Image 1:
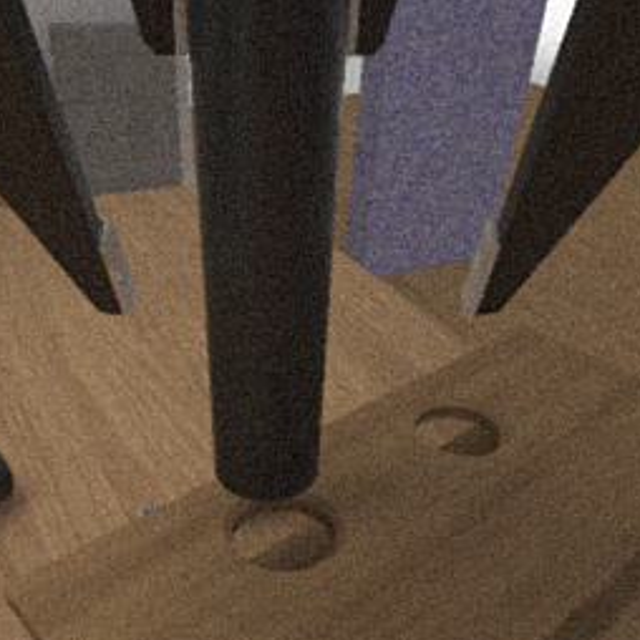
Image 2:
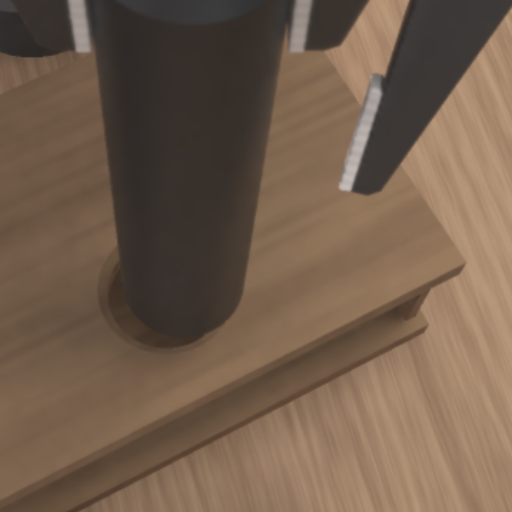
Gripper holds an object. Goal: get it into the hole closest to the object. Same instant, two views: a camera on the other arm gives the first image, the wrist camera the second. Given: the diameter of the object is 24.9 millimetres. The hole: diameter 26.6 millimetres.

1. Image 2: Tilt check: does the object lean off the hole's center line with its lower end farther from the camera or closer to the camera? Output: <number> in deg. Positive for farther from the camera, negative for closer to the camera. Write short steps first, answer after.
Lower end at (183, 284)
50 mm back along its center line: (185, 162)
If it were straight, that would be at (181, 162)
The difference has a component of 0.1 px farther from the camera
At about 5.48 px/mm, that's 0.1 / 5.48 = 0.0 mm
Its top leans asin(0.0 / 50) = 0° that way
=> 0
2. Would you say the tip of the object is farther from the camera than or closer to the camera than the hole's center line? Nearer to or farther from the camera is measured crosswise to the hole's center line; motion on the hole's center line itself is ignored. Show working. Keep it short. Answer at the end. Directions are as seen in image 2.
Image 2: lower end at (183, 284), hole at (166, 288)
Image 1: lower end at (266, 473), hole at (284, 527)
Let g be the gap along the axis, d the offset away from image 2's camera, and s the offset to the right in image 2
s ≈ 3.5 mm
In image 2 it looks 0.7 mm out along the axis: 0.39 g + 0.92 d - 0.02 s = 0.7
In image 1 it looks 12.8 mm out along the axis: 0.72 g - 0.66 d - 0.21 s = 12.8
Solving: g = 14.1 mm, d = -5.1 mm
=> closer
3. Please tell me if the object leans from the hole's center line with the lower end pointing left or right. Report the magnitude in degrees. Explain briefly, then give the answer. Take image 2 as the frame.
Lower end at (183, 284)
50 mm back along its center line: (185, 162)
If it were straight, that would be at (181, 162)
The difference has a component of 4.7 px right
At about 6.21 px/mm, that's 4.7 / 6.21 = 0.8 mm
Its top leans asin(0.8 / 50) = 1° that way, so its lower end points left
=> 1° left
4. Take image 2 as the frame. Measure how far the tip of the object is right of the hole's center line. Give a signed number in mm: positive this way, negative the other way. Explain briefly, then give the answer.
Lower end at (183, 284), hole at (166, 288)
Gap along the axis ≈ 14.1 mm
Pushed straight in, it lands at (183, 309)
Its miss has a component of 16.0 px right
Scale that way ≈ 4.55 px/mm
Offset = 16.0 / 4.55 = 3.5 mm
=> 3.5
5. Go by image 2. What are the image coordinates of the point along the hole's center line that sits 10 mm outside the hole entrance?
(165, 270)
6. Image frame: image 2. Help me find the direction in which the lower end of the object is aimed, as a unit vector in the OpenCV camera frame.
[-0.02, 0.34, 0.94]
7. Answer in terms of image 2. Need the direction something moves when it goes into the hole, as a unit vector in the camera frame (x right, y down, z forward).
[0.00, 0.34, 0.94]
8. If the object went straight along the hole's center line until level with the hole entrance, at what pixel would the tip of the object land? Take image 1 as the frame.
(265, 516)
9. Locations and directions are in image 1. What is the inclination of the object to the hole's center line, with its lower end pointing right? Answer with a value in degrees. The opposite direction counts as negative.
1
